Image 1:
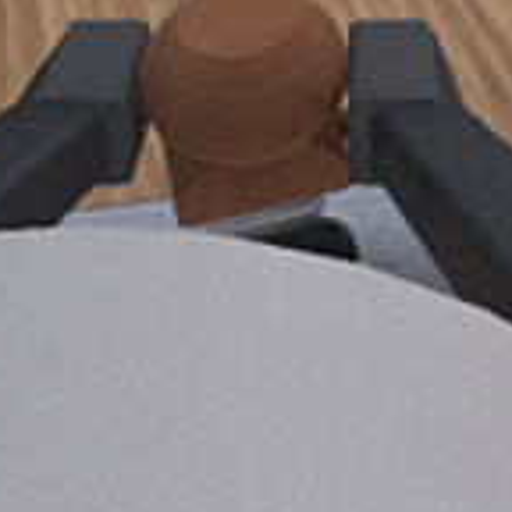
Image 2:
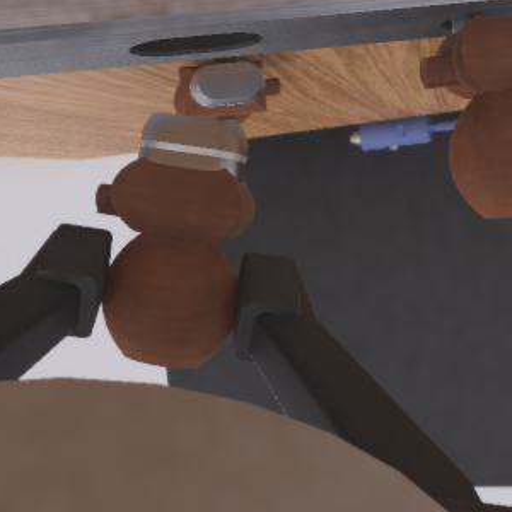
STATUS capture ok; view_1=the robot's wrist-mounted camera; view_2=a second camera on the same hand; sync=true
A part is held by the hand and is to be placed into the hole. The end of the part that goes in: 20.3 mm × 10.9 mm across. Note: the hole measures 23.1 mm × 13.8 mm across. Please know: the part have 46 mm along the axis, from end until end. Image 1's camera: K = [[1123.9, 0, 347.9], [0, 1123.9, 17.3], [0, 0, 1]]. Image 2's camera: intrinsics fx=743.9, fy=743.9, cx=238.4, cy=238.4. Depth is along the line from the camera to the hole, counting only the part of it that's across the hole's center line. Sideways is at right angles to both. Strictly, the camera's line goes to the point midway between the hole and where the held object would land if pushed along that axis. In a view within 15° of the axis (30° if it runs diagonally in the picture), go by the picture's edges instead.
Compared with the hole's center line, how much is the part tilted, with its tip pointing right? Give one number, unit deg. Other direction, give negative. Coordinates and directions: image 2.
15
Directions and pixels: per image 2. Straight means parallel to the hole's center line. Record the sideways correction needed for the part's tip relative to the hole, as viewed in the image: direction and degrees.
Left, 15°
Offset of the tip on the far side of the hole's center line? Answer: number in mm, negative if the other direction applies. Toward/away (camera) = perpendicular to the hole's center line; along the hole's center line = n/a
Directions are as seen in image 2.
2.8
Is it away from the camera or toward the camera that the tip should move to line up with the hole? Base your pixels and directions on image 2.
Toward
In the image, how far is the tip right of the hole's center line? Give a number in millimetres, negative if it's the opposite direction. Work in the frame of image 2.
-1.2
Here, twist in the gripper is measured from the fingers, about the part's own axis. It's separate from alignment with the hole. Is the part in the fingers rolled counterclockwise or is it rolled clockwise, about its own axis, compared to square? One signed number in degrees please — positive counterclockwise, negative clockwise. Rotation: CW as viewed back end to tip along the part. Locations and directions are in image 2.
15
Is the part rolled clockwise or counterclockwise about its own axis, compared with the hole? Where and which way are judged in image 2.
Counterclockwise
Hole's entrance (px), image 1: [282, 263]
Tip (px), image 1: [262, 206]
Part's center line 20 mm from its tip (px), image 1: [253, 135]
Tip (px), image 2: [197, 120]
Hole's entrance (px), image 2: [196, 45]
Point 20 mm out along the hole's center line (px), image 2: [208, 154]
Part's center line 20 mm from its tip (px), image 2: [181, 226]
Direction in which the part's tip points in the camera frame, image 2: [0.16, -0.99, -0.03]
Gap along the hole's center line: 13.3 mm
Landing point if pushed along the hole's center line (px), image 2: [190, 49]
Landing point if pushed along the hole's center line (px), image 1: [289, 245]
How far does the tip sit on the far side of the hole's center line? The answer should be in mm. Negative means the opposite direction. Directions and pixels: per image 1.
1.8
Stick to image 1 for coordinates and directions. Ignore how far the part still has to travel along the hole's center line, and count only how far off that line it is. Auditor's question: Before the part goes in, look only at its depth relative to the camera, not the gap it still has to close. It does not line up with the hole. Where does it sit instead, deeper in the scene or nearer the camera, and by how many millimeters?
Deeper in the scene, 1.8 mm
